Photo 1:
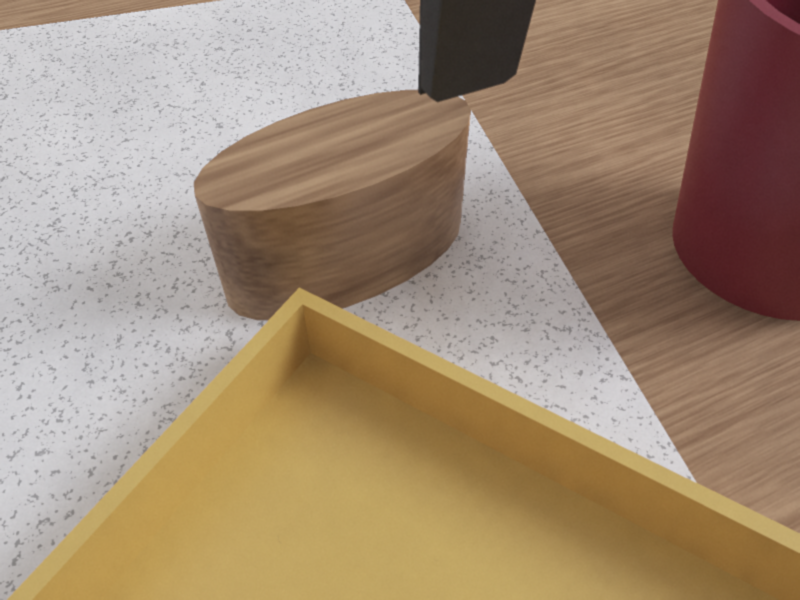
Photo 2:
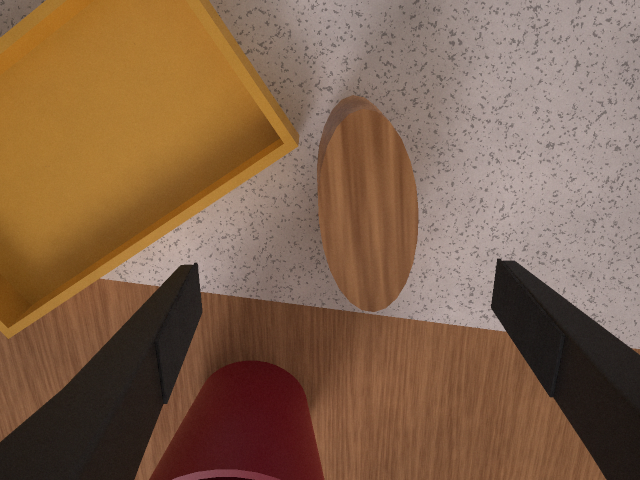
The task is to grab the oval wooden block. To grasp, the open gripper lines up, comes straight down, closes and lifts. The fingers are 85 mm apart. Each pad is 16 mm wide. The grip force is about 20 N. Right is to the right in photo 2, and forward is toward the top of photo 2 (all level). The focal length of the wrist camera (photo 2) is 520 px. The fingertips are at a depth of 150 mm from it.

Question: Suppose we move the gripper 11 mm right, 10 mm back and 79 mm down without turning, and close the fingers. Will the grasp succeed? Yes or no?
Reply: Yes

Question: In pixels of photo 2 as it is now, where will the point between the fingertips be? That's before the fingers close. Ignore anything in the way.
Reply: (360, 225)

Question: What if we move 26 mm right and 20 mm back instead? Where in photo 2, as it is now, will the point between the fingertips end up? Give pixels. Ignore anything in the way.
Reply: (431, 343)

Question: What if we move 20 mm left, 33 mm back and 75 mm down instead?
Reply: (290, 276)

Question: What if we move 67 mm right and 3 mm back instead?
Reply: (576, 292)

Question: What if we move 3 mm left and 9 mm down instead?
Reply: (334, 272)
